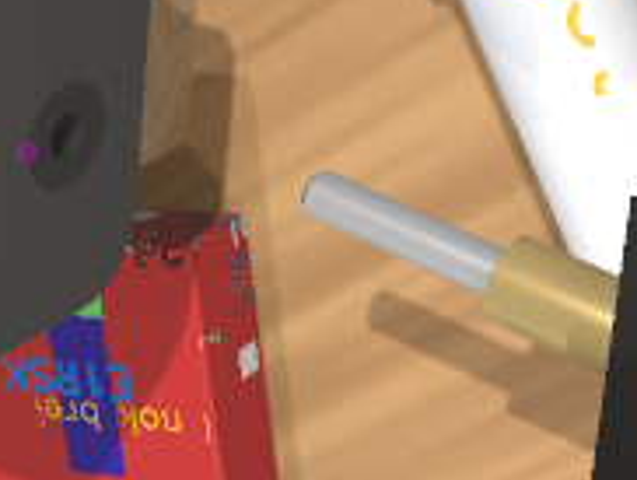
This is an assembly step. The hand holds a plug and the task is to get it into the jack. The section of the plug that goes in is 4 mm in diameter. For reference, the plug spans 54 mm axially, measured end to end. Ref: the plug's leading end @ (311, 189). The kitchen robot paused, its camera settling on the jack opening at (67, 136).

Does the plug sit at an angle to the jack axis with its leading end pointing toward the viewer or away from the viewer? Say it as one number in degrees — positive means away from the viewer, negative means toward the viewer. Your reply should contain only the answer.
-3

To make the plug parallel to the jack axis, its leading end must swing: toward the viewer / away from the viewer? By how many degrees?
Away, 3°

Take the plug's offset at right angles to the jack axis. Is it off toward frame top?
Yes

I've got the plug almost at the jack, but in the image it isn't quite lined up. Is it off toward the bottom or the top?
top

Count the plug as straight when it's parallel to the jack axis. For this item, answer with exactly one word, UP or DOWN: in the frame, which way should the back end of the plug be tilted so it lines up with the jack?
UP

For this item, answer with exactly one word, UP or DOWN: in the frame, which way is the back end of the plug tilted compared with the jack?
DOWN

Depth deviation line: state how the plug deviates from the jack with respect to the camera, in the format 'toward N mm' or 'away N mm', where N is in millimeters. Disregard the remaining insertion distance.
away 2 mm

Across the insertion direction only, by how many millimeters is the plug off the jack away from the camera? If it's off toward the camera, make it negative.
+2 mm

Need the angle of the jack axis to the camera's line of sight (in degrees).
56°

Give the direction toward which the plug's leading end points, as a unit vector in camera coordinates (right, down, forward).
[-0.90, -0.37, 0.22]

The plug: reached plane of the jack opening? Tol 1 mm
No

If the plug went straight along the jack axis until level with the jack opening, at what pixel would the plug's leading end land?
(85, 120)

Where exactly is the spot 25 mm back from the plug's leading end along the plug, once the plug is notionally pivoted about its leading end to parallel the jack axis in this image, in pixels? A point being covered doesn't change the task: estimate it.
(593, 276)
